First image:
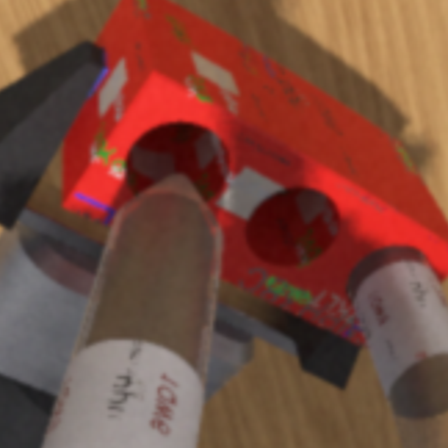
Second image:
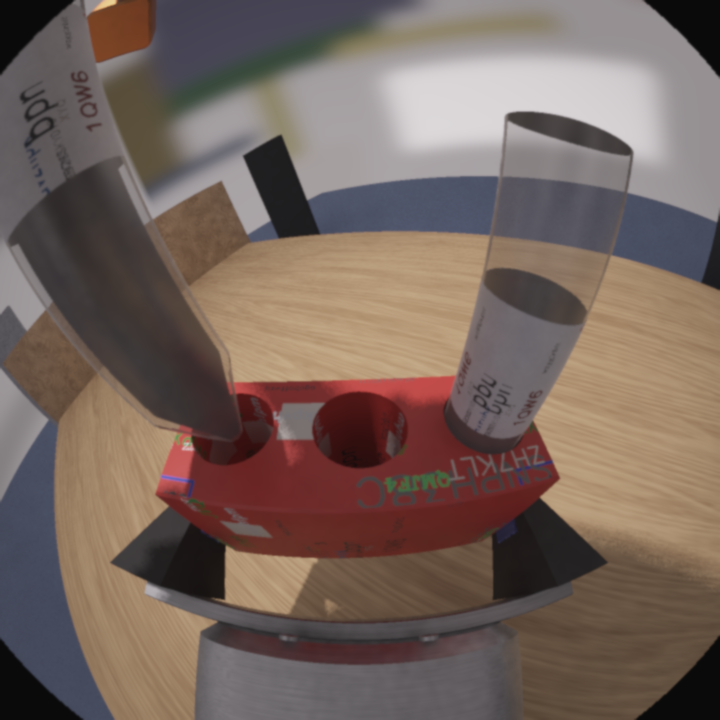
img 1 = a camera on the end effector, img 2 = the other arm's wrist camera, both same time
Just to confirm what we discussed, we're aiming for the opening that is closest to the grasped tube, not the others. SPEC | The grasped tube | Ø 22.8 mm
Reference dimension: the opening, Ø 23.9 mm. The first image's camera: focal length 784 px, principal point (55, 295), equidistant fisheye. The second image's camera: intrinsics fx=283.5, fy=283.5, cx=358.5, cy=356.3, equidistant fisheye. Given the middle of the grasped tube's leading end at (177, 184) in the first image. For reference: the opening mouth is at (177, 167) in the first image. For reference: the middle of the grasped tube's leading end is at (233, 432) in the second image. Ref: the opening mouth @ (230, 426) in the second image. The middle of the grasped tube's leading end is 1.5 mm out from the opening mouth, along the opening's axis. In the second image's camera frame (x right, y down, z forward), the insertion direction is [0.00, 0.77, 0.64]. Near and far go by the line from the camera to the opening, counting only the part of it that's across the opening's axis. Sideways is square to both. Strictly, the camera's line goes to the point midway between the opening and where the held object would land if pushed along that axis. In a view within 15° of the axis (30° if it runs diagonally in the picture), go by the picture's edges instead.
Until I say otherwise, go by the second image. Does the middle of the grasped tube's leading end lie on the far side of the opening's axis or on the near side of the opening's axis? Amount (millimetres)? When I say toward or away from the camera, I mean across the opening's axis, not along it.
4 mm to the near side
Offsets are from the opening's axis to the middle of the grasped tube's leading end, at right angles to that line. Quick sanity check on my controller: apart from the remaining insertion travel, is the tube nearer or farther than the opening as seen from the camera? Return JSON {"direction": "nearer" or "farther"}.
{"direction": "nearer"}
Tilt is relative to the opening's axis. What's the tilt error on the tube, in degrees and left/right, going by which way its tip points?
13° right
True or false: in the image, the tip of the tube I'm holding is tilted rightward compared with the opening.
True
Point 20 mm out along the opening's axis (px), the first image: (188, 220)
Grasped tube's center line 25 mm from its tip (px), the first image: (163, 252)
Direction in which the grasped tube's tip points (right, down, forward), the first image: [0.23, -0.65, 0.73]
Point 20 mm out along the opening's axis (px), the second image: (203, 369)
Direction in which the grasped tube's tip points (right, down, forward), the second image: [0.19, 0.68, 0.71]
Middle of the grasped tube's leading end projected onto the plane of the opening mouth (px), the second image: (234, 435)
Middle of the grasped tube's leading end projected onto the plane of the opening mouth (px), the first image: (177, 181)
